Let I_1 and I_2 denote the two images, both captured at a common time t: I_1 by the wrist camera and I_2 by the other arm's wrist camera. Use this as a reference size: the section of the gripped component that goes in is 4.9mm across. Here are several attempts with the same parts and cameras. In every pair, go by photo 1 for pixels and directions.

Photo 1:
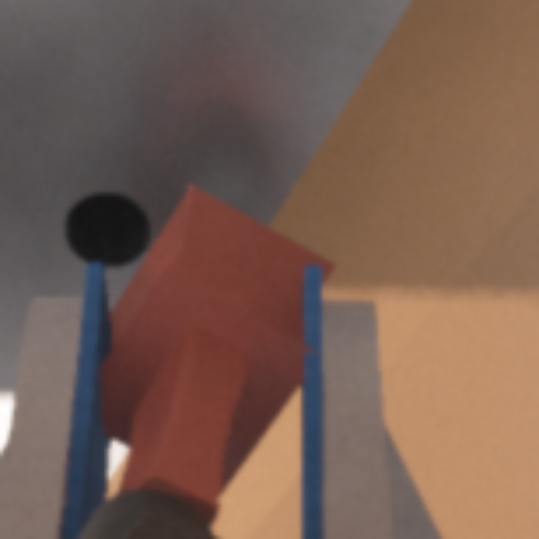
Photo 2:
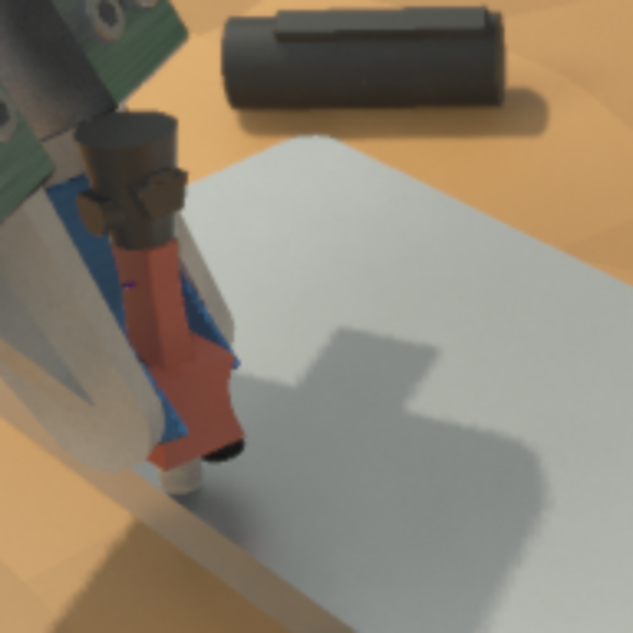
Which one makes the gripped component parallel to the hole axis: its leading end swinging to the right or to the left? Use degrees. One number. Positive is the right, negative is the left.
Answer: -6
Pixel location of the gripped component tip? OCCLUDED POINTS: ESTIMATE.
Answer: x=231, y=245
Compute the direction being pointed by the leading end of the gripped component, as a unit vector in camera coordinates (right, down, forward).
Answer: [0.11, -0.42, 0.90]

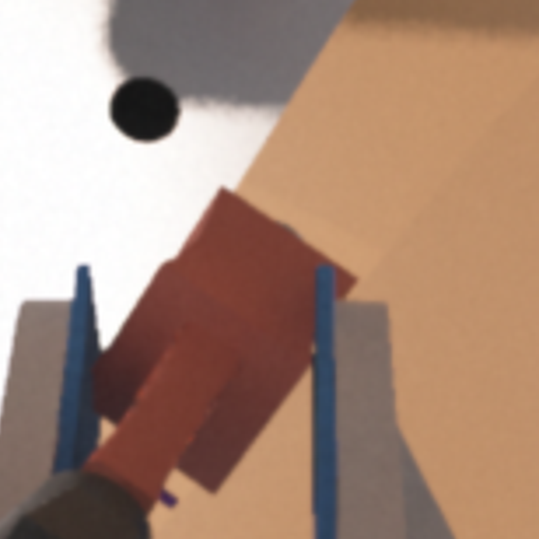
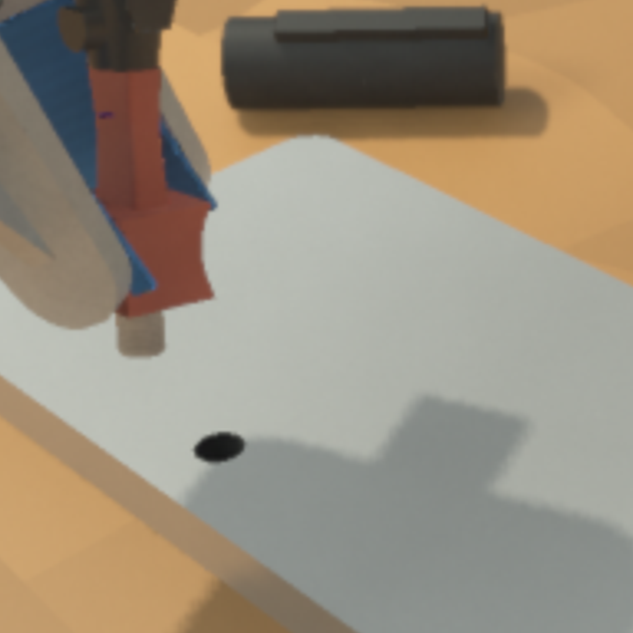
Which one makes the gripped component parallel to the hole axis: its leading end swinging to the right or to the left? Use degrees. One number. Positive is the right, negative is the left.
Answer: -15
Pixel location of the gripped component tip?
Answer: x=275, y=250
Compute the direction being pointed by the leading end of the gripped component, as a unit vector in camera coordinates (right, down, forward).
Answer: [0.32, -0.38, 0.87]

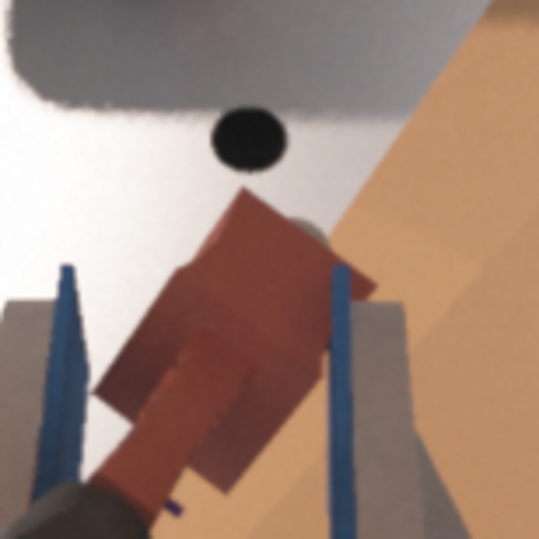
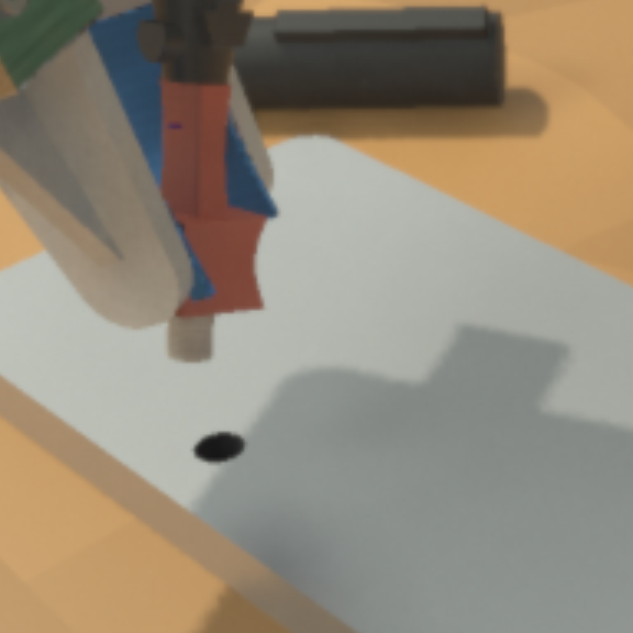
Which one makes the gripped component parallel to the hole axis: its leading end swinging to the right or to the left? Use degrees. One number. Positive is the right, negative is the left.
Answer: -21
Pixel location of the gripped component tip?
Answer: x=299, y=247
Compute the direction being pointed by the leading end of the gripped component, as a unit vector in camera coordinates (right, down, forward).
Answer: [0.37, -0.42, 0.83]

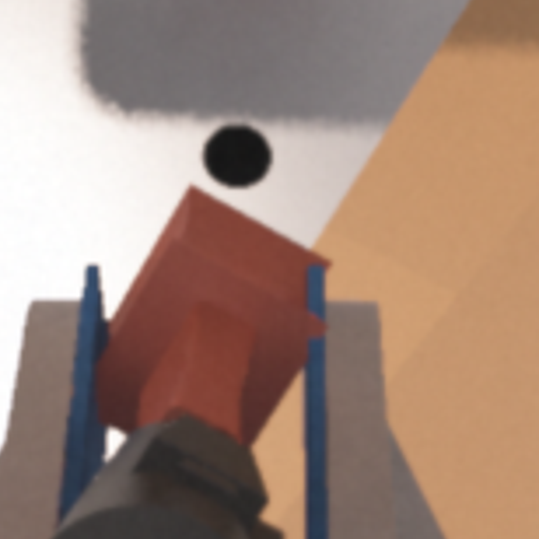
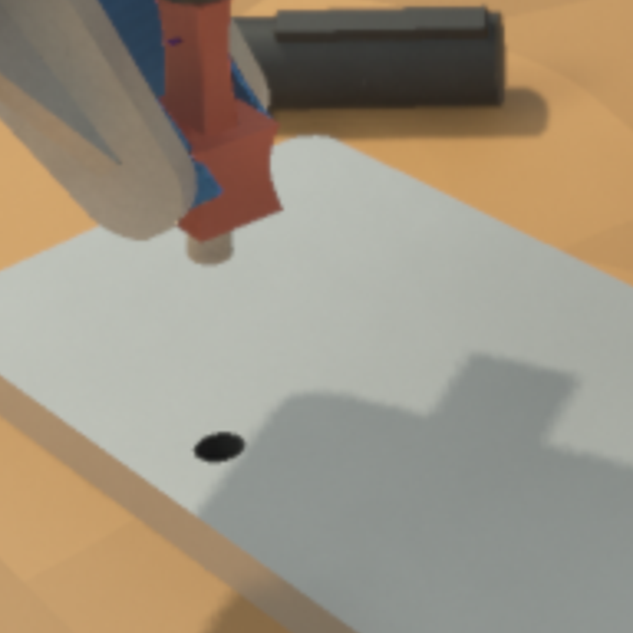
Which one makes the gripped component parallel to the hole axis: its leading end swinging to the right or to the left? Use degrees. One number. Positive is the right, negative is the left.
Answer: -2
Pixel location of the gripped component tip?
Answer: x=222, y=265
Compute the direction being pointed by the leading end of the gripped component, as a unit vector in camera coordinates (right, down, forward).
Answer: [0.05, -0.25, 0.97]

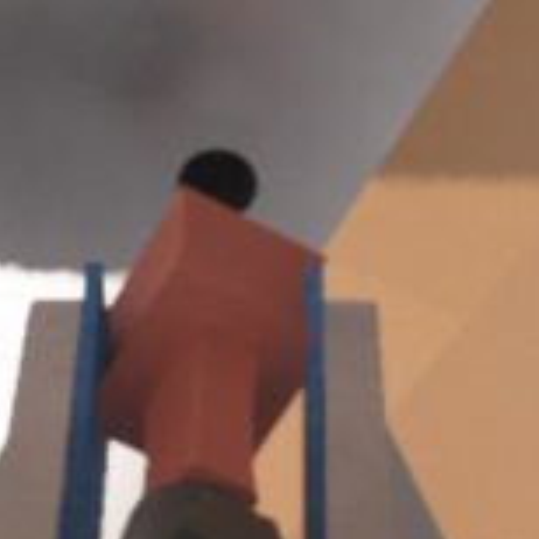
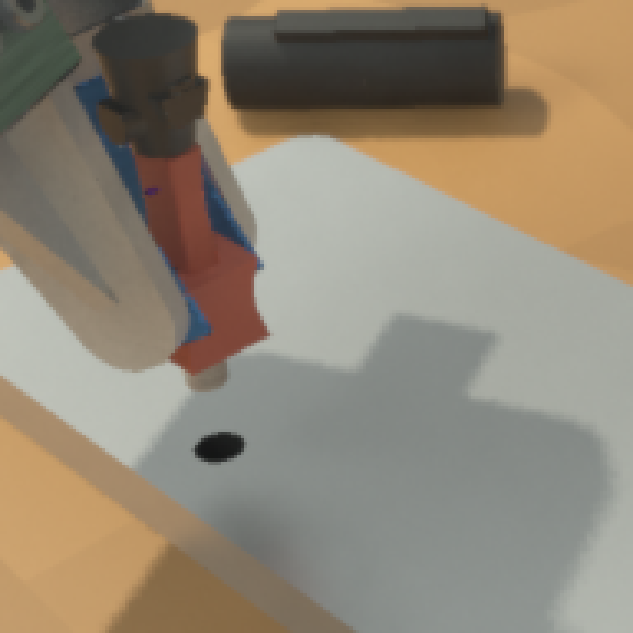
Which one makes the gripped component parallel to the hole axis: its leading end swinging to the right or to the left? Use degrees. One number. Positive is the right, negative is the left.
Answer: 0
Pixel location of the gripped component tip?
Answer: x=212, y=248
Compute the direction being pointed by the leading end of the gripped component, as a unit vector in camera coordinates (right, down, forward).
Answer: [0.00, -0.39, 0.92]
